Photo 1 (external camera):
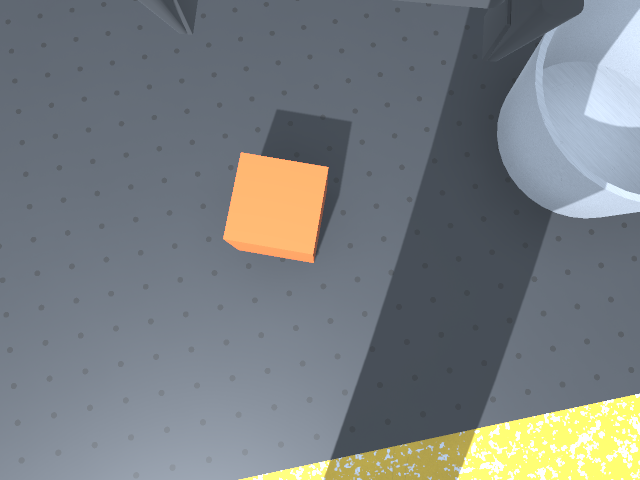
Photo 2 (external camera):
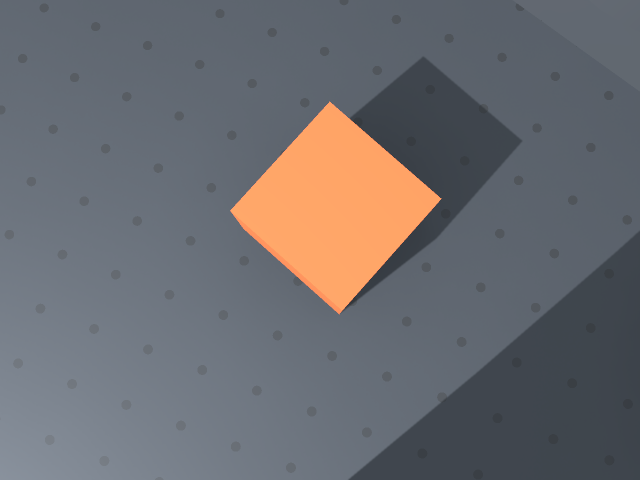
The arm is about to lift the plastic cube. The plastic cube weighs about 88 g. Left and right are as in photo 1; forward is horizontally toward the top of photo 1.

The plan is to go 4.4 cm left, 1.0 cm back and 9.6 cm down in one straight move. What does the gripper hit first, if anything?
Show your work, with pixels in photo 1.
Path of the gripper's tip: (339, 26) to (255, 141)
Height above the table: 11.9 cm to 2.3 cm
Nothing is in the way.
Answer: Nothing
